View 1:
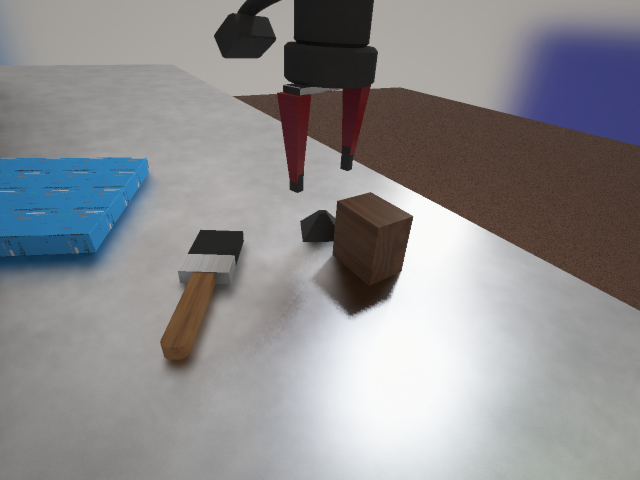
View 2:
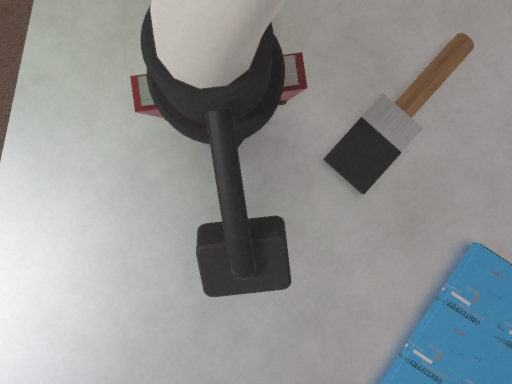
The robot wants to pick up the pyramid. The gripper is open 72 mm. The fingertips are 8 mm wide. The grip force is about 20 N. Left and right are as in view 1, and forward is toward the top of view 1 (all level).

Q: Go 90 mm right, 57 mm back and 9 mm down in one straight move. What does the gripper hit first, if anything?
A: The wooden block
